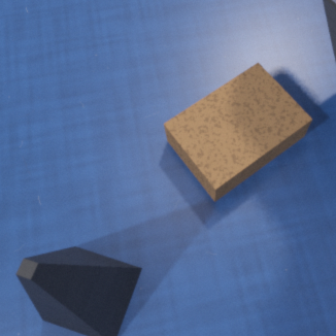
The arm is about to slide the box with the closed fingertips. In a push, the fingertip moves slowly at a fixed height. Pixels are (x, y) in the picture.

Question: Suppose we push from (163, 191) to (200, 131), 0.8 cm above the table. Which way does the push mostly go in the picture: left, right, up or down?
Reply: up

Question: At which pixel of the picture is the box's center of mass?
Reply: (237, 130)

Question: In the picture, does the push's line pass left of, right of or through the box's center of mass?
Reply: Left of it

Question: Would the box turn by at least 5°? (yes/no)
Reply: yes
